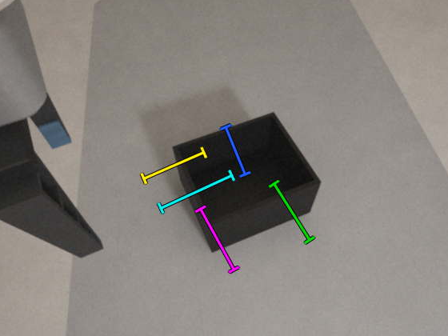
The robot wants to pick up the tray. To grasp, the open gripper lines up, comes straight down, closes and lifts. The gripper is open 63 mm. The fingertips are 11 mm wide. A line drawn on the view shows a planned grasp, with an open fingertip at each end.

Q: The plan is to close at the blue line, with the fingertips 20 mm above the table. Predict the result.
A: It's held firmly, and lifts cleanly.
